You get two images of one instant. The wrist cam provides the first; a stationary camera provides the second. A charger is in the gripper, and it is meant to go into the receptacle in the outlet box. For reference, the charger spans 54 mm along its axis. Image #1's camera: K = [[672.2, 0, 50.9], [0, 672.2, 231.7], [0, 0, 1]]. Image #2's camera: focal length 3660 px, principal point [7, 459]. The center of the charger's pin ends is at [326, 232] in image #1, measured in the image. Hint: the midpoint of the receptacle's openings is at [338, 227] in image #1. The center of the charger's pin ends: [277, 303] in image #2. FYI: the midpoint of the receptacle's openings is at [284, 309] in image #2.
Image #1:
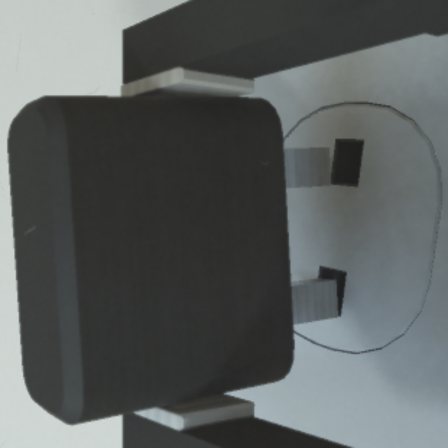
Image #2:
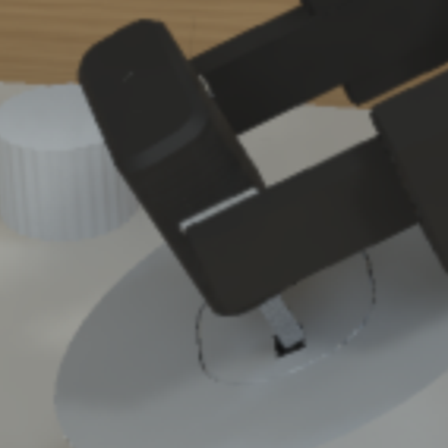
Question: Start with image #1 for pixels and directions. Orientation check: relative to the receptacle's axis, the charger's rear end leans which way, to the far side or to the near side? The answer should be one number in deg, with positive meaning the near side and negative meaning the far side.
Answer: -6

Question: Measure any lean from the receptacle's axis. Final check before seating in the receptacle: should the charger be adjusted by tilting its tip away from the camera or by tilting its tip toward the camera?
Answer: It should be adjusted by tilting its tip 6° away from the camera.

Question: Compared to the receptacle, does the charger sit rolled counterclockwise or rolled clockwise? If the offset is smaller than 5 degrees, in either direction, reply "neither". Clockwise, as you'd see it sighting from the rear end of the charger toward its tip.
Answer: Counterclockwise

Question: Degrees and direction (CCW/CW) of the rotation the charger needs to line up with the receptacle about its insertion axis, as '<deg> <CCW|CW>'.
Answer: 8 CW

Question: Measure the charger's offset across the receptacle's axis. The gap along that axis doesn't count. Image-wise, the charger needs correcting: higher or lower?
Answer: Higher

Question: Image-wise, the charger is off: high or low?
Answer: Low

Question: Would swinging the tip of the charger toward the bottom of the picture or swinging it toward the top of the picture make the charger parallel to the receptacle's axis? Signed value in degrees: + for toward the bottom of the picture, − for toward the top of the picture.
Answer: 4

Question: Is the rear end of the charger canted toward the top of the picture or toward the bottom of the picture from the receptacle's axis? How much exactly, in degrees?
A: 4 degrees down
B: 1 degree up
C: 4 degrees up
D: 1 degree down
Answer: A

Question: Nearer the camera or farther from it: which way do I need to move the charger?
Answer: Nearer the camera.
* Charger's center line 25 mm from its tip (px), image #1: [205, 244]
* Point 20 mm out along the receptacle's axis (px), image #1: [253, 226]
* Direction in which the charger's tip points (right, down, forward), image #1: [0.91, -0.07, 0.41]
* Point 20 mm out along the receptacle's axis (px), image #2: [241, 222]
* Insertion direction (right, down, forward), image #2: [0.42, 0.76, 0.50]
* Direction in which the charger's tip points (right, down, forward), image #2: [0.49, 0.67, 0.55]
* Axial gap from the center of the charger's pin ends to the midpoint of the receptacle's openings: 2.2 mm
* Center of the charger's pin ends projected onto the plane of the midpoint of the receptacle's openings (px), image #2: [282, 313]
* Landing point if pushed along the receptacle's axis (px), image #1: [335, 232]

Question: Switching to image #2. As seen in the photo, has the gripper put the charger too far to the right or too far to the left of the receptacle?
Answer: It has put it too far to the left.

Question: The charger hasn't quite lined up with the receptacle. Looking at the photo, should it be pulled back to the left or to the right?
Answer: It should be pulled back to the right.

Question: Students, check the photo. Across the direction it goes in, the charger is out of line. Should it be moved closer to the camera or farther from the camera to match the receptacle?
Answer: Farther

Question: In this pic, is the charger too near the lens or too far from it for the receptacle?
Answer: Too near
